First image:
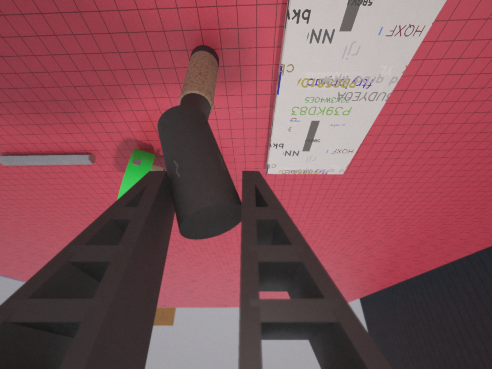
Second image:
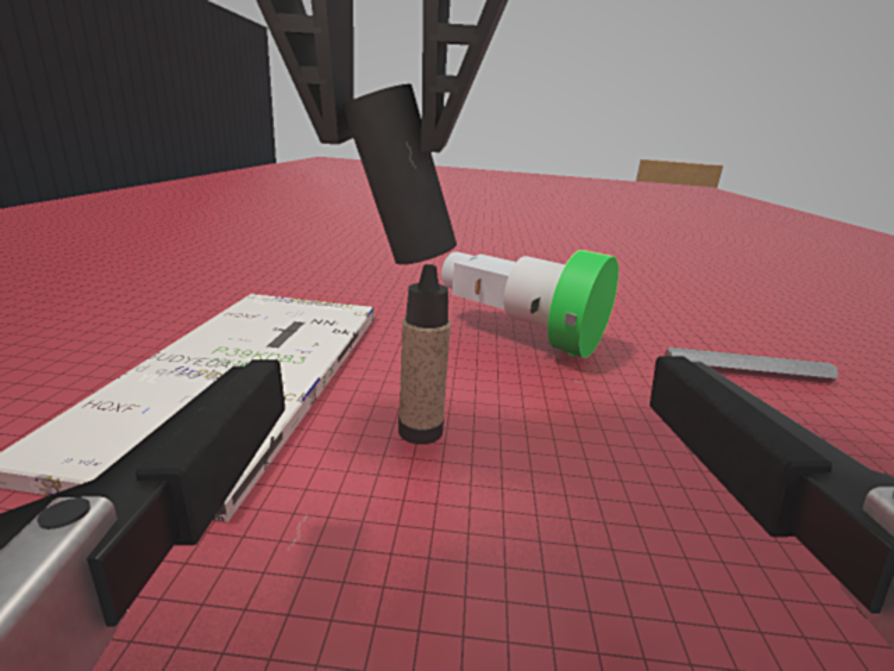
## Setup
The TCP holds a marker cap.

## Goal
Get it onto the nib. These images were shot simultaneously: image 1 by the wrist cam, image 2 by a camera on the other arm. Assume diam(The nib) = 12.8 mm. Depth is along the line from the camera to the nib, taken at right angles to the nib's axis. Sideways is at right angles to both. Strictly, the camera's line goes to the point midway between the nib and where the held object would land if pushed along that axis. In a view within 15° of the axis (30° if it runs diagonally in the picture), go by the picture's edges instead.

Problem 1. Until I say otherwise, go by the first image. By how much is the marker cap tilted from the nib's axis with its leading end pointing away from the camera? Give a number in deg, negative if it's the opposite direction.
8
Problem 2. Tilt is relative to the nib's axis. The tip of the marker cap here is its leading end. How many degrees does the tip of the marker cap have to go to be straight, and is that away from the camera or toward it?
8°, toward the camera
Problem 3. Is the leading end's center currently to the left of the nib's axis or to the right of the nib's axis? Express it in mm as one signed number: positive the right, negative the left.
-2.8
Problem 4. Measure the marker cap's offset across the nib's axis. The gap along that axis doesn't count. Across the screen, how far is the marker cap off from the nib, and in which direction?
2.8 mm to the left
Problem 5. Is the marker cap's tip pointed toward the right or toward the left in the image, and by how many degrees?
Toward the left, 19°
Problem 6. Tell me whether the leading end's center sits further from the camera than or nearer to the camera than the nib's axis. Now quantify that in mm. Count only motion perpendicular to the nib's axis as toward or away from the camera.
Nearer, 7.5 mm
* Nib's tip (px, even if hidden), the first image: (190, 133)
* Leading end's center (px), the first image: (183, 126)
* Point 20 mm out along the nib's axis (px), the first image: (181, 174)
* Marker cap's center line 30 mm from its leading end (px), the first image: (205, 195)
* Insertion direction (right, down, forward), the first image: [0.00, -0.82, 0.57]
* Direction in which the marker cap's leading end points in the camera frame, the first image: [-0.35, -0.77, 0.54]
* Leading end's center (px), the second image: (426, 253)
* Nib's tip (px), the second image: (429, 265)
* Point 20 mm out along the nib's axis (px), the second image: (433, 192)
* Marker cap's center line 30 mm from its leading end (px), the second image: (389, 133)
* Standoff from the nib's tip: 5.4 mm
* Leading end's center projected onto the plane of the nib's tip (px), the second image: (425, 273)
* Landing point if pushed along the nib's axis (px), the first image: (185, 116)
